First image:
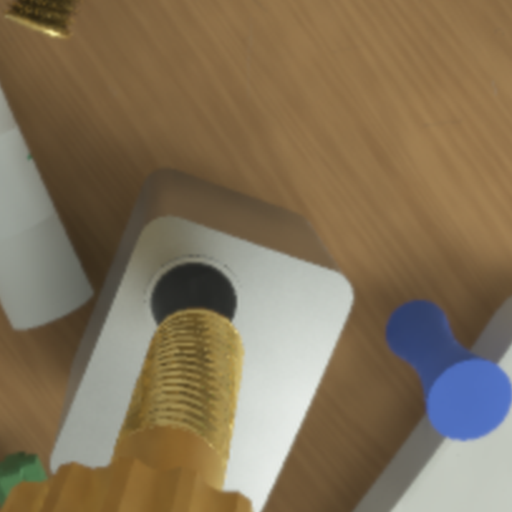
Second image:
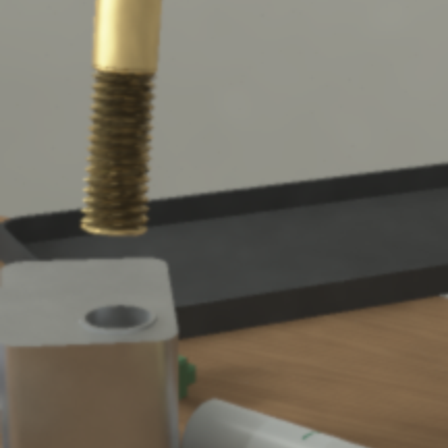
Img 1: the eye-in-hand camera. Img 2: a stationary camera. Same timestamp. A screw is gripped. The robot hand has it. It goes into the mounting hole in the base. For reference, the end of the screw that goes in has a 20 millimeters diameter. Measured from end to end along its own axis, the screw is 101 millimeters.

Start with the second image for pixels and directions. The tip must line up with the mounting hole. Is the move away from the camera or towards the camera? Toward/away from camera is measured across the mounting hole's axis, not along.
towards
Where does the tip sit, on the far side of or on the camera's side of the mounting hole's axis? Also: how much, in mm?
far side, 1.7 mm
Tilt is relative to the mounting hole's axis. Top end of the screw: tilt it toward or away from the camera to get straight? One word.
toward
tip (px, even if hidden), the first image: (197, 348)
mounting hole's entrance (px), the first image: (193, 303)
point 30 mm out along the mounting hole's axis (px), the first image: (198, 343)
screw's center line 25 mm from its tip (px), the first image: (184, 403)
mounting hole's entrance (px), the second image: (118, 317)
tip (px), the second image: (114, 230)
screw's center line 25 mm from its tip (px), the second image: (119, 150)
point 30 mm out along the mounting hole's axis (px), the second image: (116, 226)
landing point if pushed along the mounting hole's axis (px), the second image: (116, 315)
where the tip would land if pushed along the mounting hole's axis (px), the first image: (193, 310)
